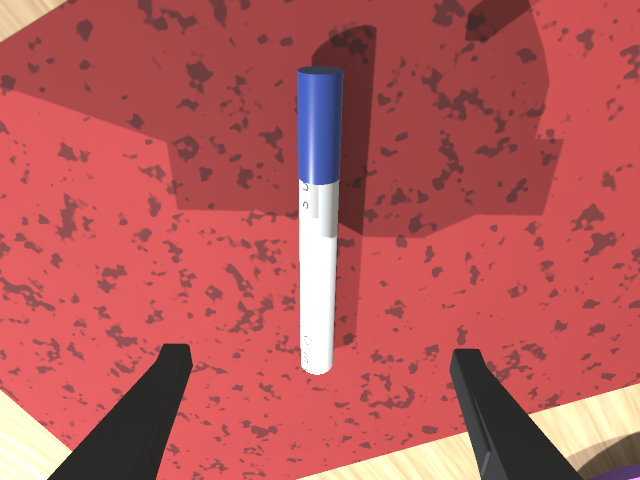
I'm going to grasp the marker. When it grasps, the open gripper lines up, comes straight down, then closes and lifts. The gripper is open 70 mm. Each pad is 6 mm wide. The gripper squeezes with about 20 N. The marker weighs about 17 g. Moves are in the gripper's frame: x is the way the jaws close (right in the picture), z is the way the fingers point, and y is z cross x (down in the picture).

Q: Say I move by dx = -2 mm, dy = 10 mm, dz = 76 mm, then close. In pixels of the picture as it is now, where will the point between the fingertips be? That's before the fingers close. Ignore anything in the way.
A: (317, 243)

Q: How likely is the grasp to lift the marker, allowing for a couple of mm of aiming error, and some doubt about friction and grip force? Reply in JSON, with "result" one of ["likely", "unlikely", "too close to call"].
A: {"result": "too close to call"}
